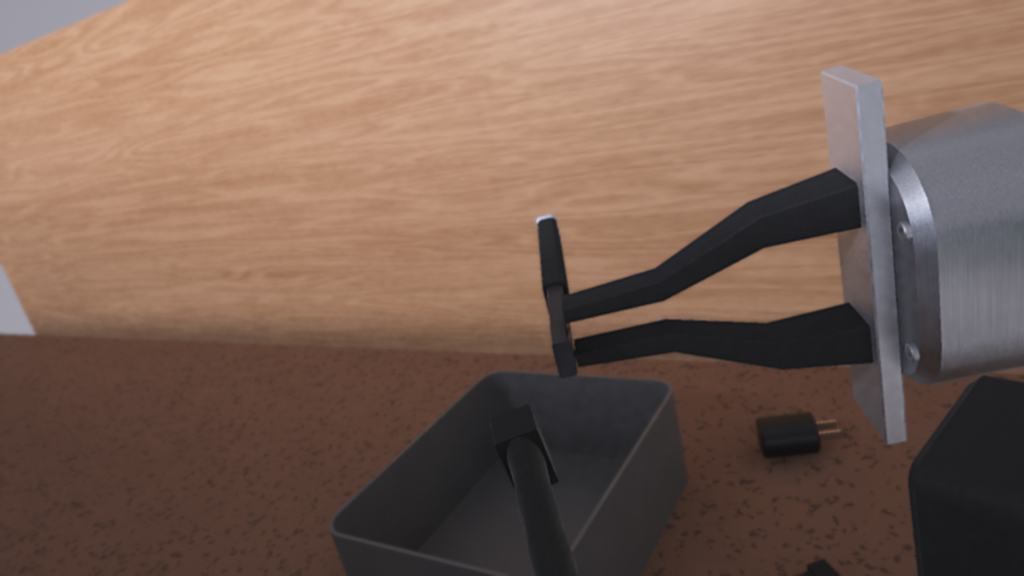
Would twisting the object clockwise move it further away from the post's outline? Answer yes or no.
No
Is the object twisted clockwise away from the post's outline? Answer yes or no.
No
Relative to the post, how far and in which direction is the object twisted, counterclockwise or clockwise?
It's twisted 6° counterclockwise.
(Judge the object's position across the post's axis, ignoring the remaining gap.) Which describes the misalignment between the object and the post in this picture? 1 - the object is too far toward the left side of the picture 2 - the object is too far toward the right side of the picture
1
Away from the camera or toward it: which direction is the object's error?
Away from the camera.
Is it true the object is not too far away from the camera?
No
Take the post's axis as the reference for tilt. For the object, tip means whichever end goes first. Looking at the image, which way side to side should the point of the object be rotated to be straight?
Right
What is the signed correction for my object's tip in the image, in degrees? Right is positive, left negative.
8°
